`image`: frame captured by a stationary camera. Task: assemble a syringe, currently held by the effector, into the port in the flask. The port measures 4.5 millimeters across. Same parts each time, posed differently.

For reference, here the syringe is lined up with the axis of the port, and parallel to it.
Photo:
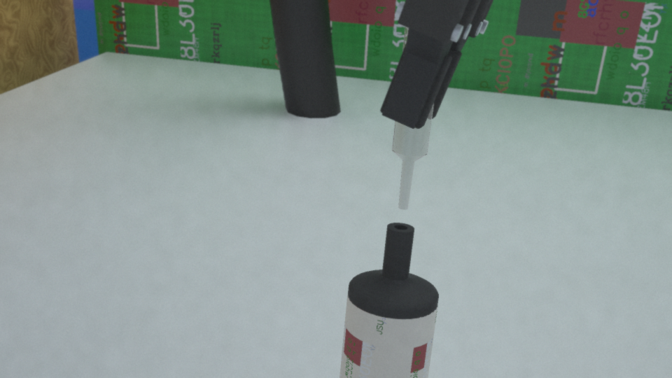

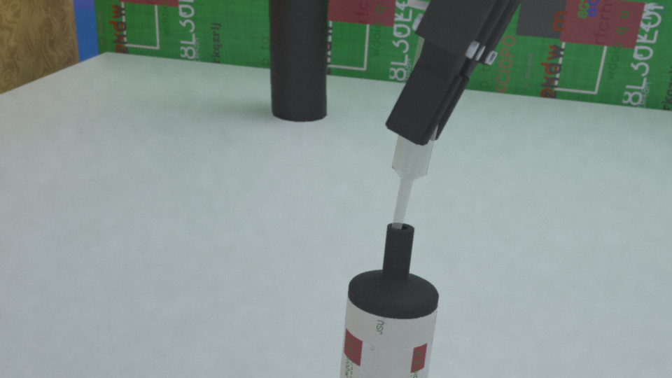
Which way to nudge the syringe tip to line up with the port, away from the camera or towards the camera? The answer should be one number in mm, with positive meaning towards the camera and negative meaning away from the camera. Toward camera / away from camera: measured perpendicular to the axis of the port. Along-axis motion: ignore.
-5

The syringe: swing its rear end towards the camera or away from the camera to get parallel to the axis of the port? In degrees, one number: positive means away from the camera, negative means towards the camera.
-5.2

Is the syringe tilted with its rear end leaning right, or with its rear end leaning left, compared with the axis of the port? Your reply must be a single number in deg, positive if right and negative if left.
5.6
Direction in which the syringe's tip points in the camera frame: [-0.19, 0.96, 0.21]

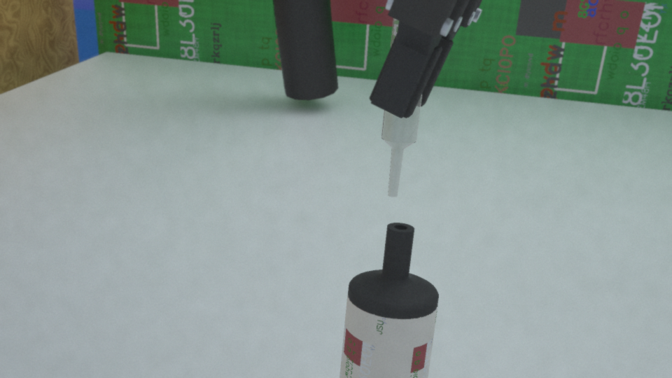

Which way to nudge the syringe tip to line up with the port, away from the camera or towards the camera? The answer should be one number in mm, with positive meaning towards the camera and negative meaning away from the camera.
2

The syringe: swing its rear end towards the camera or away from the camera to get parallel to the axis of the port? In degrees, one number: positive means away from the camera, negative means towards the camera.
0.0

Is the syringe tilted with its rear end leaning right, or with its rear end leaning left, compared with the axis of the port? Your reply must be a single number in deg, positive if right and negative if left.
0.0
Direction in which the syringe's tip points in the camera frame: [-0.08, 0.95, 0.29]
